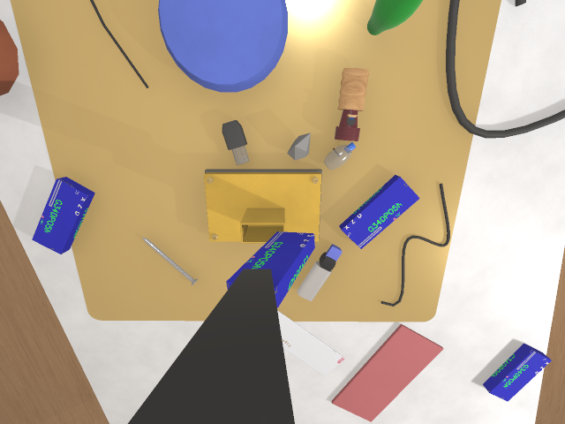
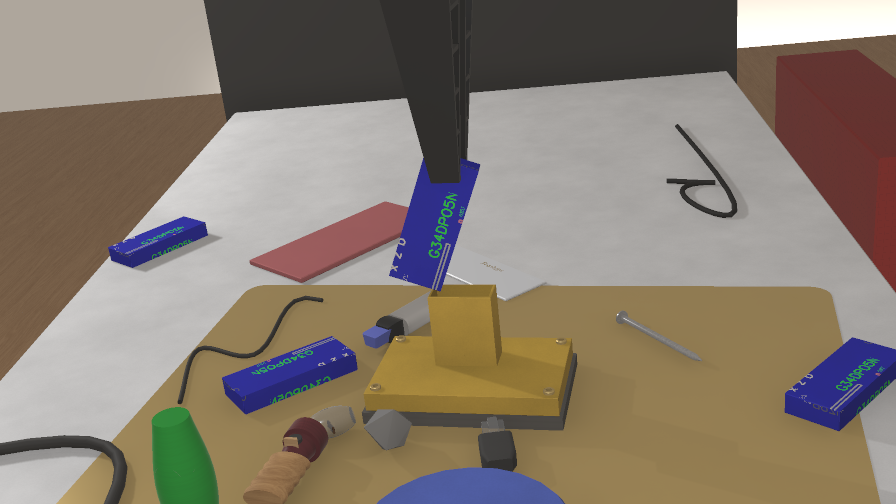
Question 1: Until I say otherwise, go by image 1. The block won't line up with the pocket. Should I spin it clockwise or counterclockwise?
Spin it 6° clockwise.
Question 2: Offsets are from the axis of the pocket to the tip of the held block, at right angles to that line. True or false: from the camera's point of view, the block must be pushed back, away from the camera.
False
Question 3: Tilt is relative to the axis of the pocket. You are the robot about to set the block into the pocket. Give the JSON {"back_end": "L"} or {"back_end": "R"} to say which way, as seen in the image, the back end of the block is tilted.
{"back_end": "L"}
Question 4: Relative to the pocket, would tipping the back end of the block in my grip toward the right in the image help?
Yes
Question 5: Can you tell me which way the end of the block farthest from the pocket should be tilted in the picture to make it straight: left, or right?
Right
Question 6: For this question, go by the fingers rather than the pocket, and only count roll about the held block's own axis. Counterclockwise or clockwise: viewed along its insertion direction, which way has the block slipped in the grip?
It has slipped counterclockwise in the grip.
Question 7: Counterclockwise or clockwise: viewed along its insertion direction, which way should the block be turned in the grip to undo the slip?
It should be turned clockwise in the grip.
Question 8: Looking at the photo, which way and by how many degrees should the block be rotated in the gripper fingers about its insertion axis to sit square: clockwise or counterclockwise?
clockwise, 6°
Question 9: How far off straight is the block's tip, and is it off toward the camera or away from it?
3°, toward the camera
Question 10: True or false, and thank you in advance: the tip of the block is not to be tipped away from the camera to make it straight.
False
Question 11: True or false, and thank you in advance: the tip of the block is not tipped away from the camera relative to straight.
True
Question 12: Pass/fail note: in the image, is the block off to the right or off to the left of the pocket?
Off to the right
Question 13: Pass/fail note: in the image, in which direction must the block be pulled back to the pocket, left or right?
Left
